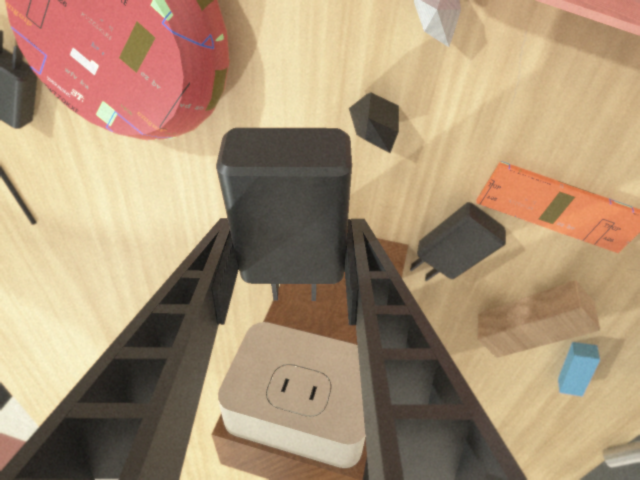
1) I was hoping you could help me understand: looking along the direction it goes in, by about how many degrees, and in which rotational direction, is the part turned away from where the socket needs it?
16° counterclockwise
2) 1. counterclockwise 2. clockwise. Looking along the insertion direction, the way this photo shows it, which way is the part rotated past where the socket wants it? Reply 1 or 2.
1
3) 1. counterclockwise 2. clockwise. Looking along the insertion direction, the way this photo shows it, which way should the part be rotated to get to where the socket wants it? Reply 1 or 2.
2
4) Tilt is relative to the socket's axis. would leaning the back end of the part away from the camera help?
yes
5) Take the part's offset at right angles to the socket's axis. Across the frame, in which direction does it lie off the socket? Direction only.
left
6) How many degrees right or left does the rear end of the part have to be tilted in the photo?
2° right.
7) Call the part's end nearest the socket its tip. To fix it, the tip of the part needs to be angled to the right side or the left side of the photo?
It needs to be angled to the left side.
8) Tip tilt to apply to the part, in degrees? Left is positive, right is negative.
+2°
